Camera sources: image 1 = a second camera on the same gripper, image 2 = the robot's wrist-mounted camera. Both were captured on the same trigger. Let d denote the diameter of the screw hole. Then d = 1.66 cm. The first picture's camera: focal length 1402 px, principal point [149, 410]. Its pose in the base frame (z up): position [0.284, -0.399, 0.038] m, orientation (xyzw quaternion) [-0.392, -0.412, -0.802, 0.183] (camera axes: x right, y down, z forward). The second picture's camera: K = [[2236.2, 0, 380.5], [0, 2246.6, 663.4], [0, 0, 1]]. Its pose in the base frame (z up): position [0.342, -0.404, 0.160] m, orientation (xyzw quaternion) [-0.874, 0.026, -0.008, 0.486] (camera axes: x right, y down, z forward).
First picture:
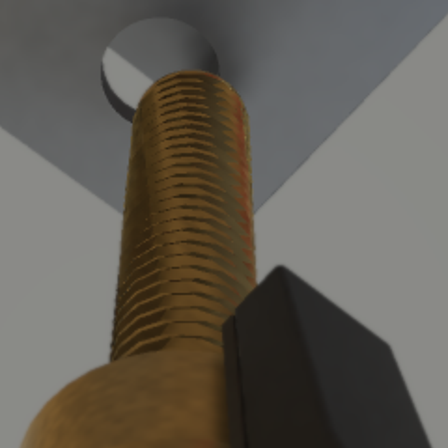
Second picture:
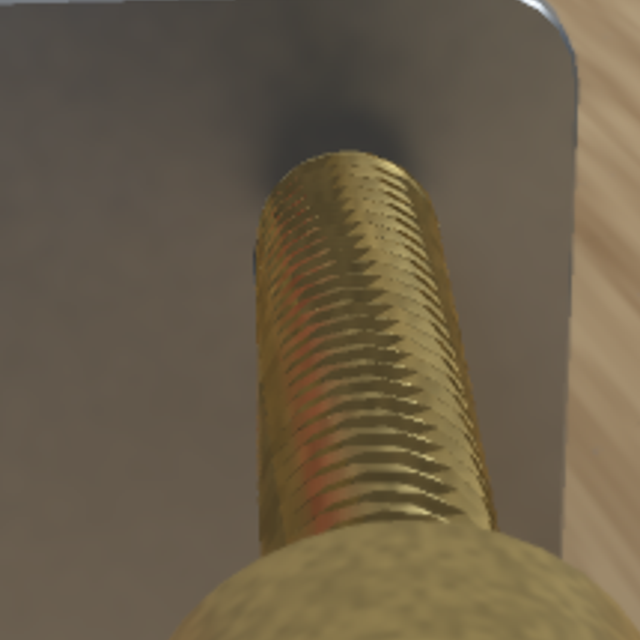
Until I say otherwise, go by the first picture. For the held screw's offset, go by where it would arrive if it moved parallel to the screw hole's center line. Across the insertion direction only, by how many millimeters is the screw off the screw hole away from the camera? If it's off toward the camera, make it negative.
+3.4 mm
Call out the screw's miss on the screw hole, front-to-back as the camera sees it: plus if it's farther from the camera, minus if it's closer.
+3.4 mm
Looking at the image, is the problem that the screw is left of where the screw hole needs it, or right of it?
It's right of it.
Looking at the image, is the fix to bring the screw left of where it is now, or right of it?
The fix is to bring it left.
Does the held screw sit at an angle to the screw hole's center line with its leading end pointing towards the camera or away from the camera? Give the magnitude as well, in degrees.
0°
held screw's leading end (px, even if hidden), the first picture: [191, 122]
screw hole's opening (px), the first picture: [160, 75]
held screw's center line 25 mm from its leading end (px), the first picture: [188, 209]
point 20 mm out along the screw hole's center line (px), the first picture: [156, 138]
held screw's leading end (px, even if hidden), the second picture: [346, 236]
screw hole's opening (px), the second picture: [344, 265]
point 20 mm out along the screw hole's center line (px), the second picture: [354, 356]
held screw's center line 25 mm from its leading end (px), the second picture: [359, 358]
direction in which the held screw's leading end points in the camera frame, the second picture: [-0.05, -0.53, 0.84]
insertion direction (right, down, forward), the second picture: [-0.05, -0.53, 0.85]
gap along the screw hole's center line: 7.4 mm
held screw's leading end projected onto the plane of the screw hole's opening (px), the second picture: [343, 205]
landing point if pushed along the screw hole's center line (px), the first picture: [191, 99]
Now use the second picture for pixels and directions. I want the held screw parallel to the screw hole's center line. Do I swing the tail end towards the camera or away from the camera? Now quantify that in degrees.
0°
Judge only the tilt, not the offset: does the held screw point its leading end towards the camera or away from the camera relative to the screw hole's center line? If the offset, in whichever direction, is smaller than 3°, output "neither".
neither
